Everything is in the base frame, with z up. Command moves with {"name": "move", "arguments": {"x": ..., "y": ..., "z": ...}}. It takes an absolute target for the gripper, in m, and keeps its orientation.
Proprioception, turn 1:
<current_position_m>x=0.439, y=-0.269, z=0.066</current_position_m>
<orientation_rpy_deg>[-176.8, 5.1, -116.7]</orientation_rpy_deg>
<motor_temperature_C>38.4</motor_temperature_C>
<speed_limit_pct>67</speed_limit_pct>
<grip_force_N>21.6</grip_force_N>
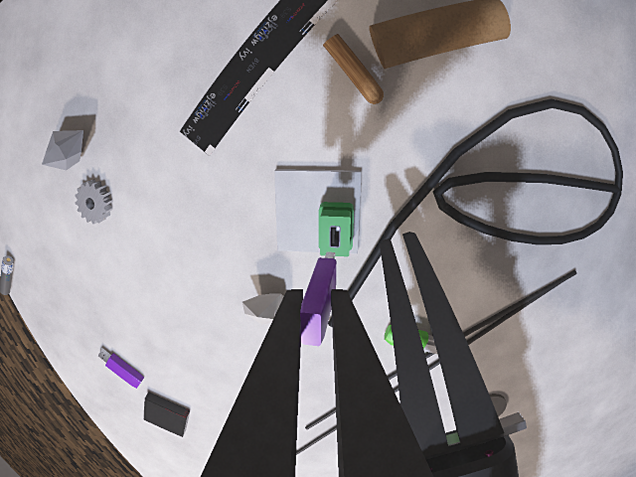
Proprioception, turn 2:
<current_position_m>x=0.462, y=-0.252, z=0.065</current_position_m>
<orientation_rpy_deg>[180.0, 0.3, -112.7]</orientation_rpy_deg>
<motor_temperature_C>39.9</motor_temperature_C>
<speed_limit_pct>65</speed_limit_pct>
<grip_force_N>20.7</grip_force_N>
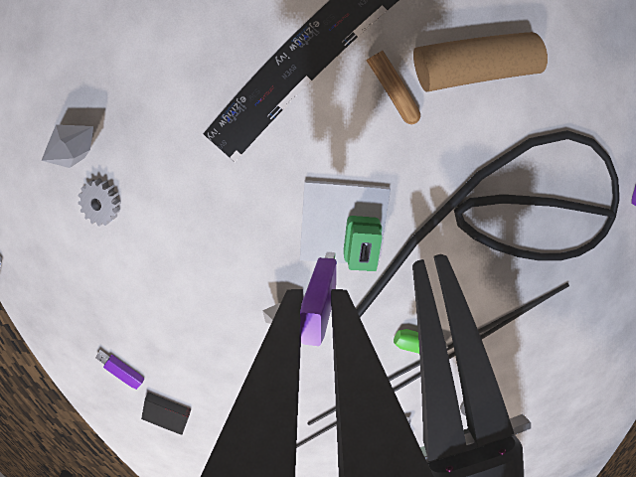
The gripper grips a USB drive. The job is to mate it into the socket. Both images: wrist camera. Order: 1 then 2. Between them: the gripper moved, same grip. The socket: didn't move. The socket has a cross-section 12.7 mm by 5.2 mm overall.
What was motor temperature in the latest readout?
39.9 C
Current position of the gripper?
x=0.462, y=-0.252, z=0.065
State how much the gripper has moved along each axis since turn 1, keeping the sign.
x=0.023, y=0.017, z=-0.001
